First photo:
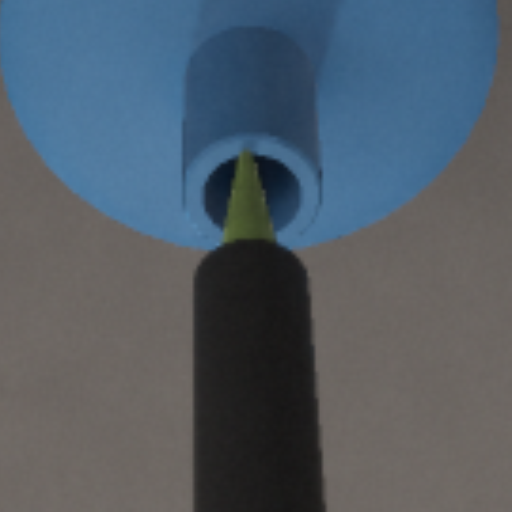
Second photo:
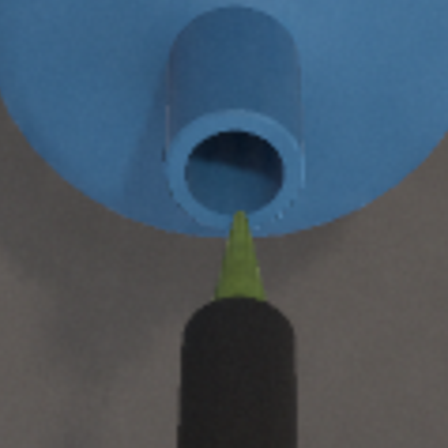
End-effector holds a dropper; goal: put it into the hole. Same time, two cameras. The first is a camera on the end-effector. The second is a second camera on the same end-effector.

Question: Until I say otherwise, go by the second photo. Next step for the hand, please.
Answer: Move the dropper 4.7 mm toward the camera. Then guide it straight in.
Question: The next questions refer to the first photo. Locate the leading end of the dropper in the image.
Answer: [245, 155]
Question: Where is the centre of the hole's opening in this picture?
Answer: [252, 196]
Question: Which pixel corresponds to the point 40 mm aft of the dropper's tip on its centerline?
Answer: [256, 429]
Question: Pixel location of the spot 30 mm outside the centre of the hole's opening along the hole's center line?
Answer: [256, 393]
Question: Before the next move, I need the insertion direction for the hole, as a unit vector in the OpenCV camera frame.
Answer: [-0.01, -0.61, 0.79]
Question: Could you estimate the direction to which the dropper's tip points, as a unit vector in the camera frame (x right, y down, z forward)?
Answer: [-0.02, -0.62, 0.79]
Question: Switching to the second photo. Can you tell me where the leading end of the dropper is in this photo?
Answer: [240, 216]
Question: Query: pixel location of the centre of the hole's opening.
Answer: [234, 173]
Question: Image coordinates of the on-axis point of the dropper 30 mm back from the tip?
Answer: [237, 407]
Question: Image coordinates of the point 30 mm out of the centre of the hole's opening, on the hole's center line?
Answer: [235, 363]
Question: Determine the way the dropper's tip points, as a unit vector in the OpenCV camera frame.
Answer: [0.02, -0.59, 0.80]
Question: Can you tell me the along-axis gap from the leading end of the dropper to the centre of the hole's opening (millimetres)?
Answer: 0.2 mm
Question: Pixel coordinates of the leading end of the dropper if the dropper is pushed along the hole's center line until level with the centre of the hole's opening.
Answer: [240, 215]
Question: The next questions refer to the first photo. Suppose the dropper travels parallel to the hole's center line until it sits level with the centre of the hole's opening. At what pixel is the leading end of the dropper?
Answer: [245, 154]
